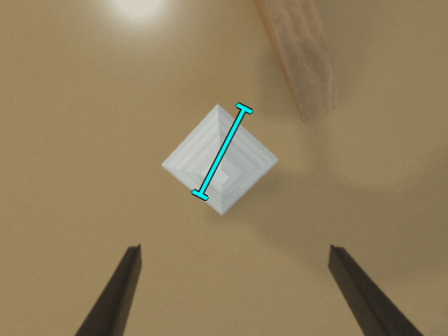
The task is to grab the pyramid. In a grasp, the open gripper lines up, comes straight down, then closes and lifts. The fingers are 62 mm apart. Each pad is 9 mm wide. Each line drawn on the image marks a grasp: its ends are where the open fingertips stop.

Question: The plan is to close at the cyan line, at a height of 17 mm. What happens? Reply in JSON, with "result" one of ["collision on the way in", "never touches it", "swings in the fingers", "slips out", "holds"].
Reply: {"result": "slips out"}
